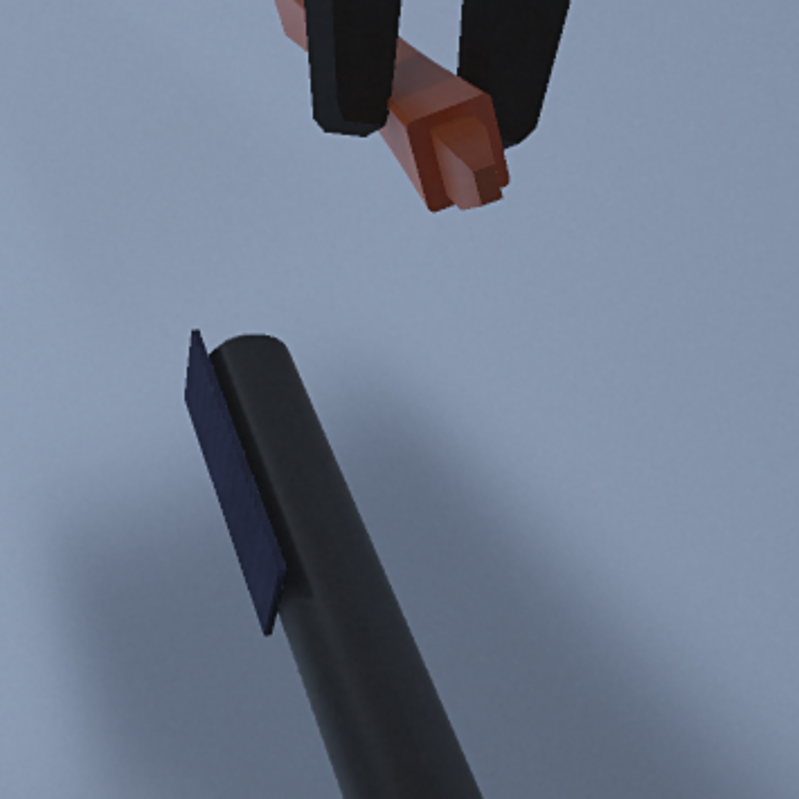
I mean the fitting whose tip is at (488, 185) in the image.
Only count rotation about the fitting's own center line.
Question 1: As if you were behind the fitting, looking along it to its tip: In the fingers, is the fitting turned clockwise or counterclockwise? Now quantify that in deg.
Clockwise, 31°

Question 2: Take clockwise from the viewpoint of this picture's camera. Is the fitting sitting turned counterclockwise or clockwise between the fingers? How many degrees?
Counterclockwise, 31°

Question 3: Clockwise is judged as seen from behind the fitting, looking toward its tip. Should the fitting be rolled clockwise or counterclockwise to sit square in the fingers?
Counterclockwise

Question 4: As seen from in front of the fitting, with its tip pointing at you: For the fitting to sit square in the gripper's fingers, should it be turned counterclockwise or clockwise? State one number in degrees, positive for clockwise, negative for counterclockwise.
31
